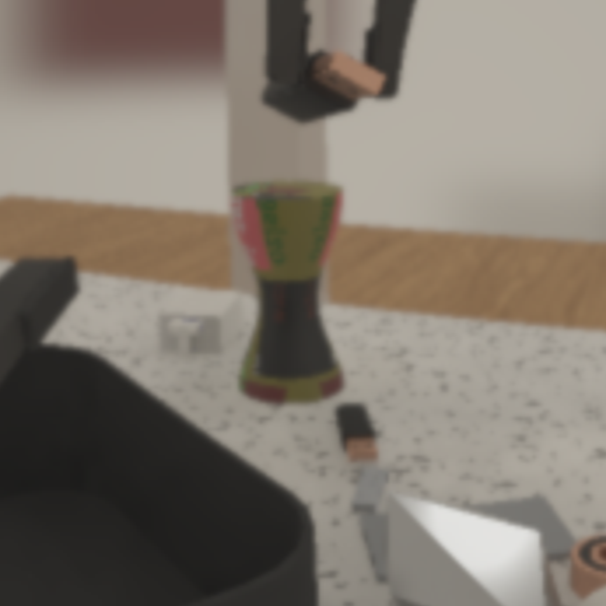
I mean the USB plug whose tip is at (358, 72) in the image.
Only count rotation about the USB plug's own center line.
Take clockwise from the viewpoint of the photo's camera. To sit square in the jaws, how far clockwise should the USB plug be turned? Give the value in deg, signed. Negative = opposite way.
-19
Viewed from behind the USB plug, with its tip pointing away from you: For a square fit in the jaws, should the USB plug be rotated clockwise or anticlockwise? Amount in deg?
19° clockwise
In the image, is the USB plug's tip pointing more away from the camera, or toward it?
toward
